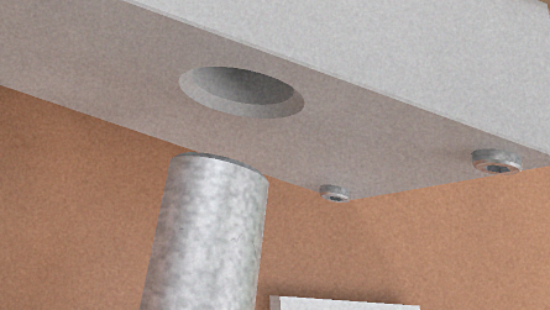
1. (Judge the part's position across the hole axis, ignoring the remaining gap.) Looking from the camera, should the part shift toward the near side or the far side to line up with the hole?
Near side

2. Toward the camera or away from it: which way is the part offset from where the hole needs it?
Away

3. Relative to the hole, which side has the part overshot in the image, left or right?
Left

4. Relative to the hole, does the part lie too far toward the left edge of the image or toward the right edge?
It lies too far toward the left edge.

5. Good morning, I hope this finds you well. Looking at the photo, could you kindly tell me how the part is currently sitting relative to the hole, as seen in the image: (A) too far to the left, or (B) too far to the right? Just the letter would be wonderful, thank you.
A
